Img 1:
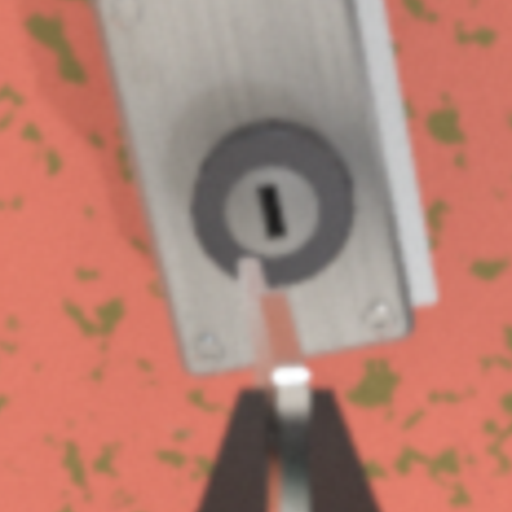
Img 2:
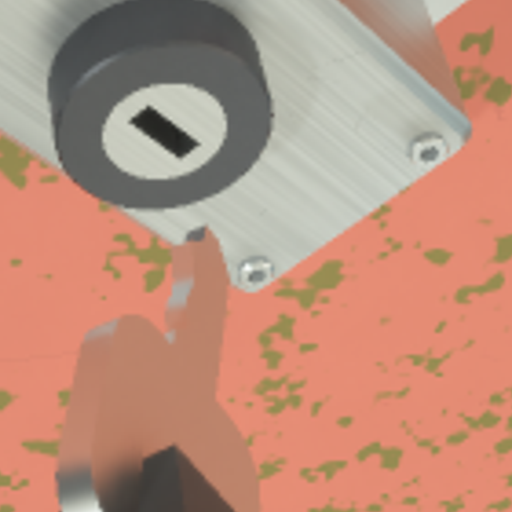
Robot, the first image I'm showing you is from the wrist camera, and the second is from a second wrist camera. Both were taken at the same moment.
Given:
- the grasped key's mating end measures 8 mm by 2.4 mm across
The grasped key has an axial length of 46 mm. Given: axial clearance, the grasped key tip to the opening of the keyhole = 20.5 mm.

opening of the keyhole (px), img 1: (271, 211)
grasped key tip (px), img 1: (247, 272)
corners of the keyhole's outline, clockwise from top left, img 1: (255, 186), (276, 182), (288, 236), (267, 240)
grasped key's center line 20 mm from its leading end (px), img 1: (265, 349)
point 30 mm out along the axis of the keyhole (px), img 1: (266, 274)
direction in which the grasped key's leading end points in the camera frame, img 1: [-0.07, -0.57, 0.82]
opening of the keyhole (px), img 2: (164, 132)
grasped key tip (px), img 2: (202, 236)
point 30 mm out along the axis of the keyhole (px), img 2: (205, 333)
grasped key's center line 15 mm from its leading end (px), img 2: (188, 337)
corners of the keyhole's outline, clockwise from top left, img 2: (127, 121), (148, 104), (200, 143), (180, 159)
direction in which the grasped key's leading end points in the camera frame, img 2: [0.11, -0.73, 0.67]
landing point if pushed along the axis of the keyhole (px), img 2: (174, 103)
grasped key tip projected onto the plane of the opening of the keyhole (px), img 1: (252, 230)
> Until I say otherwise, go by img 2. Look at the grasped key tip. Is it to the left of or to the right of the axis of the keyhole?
right
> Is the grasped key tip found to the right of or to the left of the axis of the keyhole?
right
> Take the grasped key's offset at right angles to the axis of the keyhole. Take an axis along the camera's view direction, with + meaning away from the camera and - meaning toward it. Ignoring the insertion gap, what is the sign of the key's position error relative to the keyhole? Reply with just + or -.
-
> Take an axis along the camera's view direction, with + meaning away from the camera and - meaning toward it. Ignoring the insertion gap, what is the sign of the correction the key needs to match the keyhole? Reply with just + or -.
+
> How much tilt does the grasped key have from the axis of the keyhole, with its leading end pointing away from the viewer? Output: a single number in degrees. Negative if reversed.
+8
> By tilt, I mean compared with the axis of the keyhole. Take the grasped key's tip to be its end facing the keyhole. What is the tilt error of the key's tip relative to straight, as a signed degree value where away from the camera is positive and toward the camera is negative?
+8°
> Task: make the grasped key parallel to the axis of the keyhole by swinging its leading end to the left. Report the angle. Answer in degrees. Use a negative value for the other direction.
+13
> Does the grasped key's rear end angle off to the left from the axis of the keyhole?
yes
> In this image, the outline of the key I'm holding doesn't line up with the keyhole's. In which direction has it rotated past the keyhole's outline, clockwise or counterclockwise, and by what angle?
Clockwise, 11°.
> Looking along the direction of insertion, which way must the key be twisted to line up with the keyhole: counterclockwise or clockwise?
counterclockwise
